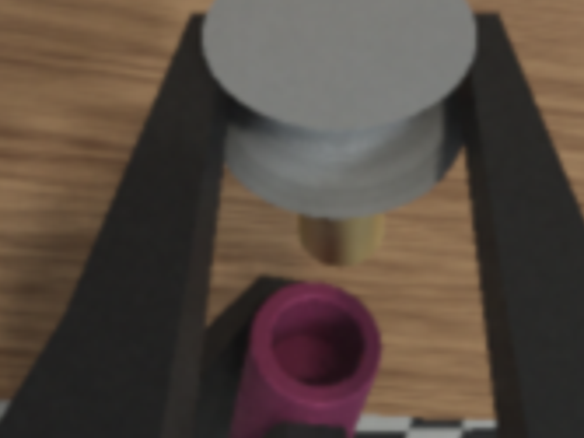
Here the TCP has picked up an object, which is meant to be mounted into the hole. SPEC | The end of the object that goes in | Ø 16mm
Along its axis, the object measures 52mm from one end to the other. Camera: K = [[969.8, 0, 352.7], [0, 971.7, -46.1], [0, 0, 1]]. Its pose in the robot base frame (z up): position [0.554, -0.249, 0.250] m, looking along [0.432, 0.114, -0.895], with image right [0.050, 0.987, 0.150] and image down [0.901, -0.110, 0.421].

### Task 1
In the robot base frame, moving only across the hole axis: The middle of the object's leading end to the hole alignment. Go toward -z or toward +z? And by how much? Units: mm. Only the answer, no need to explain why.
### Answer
10 mm +z

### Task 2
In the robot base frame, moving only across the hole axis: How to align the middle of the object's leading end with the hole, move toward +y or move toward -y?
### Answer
-y

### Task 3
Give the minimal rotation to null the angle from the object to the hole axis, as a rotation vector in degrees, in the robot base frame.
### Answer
[-2, 2, -10]

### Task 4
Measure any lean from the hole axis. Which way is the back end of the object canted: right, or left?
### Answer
It's canted left.

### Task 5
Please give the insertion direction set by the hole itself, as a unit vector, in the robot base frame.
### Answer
[0.95, -0.19, -0.24]

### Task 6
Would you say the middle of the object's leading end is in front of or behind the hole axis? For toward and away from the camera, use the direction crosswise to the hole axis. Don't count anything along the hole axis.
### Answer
Behind

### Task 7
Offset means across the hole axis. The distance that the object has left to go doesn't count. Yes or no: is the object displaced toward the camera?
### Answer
No

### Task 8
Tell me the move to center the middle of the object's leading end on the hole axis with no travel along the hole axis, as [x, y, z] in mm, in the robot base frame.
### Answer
[2.0, -2.5, 9.9]

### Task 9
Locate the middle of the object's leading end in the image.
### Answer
[340, 232]

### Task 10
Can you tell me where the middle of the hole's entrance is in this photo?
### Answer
[317, 339]

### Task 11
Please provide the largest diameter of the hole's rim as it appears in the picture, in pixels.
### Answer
95

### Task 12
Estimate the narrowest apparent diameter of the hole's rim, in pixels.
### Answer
86

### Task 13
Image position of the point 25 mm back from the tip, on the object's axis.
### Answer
[340, 143]

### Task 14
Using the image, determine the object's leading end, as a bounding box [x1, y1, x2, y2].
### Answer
[300, 199, 380, 267]

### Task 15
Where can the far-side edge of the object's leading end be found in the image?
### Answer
[349, 200]

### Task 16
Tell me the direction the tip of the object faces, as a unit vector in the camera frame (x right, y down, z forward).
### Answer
[-0.01, 0.79, 0.61]

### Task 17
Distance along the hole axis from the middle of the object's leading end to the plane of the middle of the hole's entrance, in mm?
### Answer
20 mm

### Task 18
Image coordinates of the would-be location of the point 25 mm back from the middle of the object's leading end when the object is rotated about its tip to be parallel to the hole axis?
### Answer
[365, 144]

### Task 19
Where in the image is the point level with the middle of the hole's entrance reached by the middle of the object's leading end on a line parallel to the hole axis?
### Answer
[323, 291]

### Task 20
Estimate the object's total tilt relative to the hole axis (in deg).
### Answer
10
